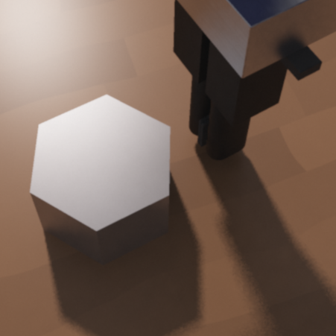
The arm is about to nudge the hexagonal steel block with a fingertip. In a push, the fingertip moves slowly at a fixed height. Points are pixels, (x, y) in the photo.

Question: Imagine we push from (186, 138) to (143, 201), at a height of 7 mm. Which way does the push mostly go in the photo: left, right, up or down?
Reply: down

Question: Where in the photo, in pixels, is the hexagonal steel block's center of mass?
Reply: (104, 179)

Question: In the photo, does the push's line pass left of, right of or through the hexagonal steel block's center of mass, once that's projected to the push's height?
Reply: Right of it

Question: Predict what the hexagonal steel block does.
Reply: It slides, and turns clockwise by about 30° (seen from above).
